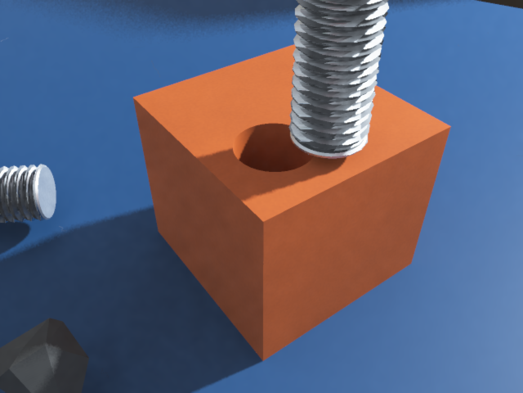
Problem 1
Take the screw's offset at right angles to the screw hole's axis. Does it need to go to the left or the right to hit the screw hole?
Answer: left
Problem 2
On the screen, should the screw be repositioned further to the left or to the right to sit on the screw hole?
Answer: It should be repositioned further to the left.
